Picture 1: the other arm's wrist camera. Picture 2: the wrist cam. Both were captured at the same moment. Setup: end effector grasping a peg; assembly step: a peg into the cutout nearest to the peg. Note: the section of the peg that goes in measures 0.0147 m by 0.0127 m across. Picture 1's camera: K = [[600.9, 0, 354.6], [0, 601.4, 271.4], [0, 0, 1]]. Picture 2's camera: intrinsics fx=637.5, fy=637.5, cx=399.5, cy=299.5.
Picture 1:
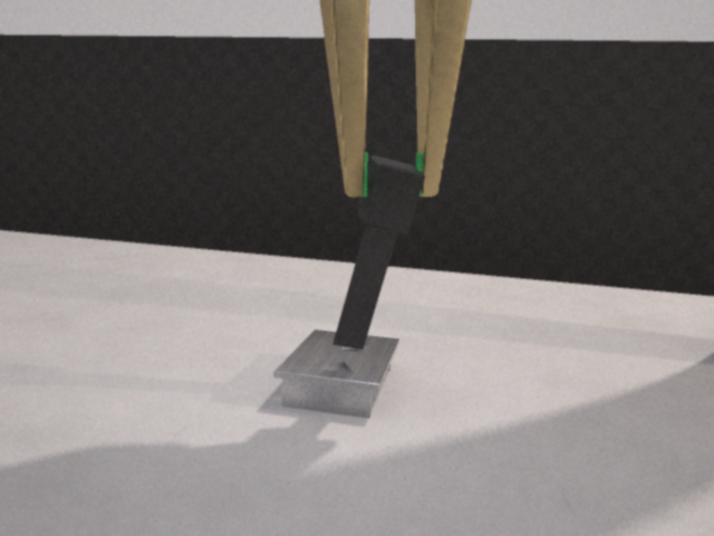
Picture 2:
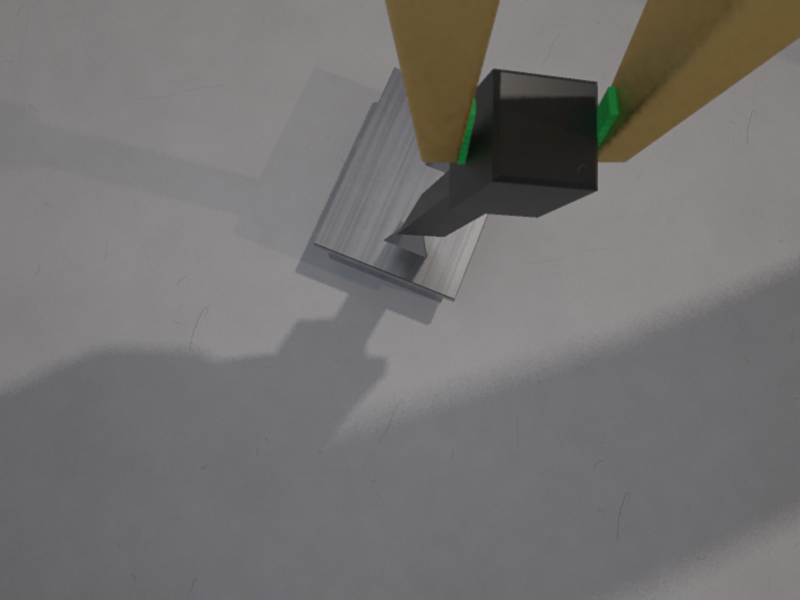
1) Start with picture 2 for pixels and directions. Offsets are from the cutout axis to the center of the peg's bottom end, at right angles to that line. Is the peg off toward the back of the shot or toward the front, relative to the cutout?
Toward the back

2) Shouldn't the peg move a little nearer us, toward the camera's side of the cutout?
Yes

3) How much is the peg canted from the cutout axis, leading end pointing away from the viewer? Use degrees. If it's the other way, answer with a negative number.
7.0

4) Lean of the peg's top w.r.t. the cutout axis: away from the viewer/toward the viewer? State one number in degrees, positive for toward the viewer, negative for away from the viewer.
7.0

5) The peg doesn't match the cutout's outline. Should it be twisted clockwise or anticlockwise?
clockwise

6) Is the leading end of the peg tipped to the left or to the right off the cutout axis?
Left

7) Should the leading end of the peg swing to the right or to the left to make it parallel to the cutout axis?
Right

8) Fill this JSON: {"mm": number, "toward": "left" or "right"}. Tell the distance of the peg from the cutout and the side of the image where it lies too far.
{"mm": 2, "toward": "right"}

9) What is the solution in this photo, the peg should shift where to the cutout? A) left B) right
A

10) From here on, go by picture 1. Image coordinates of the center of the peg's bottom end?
x=346, y=343

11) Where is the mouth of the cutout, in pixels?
x=340, y=367

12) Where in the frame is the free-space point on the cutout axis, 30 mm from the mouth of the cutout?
x=343, y=305

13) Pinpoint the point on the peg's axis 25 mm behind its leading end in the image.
x=360, y=294

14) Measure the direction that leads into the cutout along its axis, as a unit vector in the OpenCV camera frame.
[-0.05, 0.98, 0.20]

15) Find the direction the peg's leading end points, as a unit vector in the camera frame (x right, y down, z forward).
[-0.26, 0.92, 0.31]

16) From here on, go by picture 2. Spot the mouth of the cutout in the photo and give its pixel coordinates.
x=410, y=237

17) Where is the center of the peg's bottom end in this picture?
x=420, y=222

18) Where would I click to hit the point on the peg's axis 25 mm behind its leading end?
x=445, y=204

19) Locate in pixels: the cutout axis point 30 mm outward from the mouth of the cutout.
x=416, y=201

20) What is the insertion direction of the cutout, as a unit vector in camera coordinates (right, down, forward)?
[-0.04, 0.23, 0.97]

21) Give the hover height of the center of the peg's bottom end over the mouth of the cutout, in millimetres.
12

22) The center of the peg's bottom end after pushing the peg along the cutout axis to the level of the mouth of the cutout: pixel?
x=418, y=234

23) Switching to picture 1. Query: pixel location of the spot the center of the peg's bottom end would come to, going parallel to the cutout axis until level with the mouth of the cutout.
x=345, y=367
